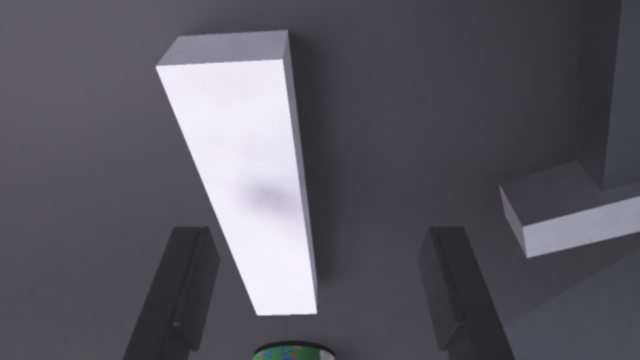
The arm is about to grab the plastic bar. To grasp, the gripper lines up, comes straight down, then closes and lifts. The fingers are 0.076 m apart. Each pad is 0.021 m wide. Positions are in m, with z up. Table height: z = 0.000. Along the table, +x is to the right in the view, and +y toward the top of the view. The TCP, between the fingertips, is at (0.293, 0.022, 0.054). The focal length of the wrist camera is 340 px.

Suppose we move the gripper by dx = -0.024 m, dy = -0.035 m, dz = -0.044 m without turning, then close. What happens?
It's held firmly, and lifts cleanly.

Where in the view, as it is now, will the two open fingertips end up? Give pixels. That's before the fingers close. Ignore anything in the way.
(202, 214) and (344, 214)
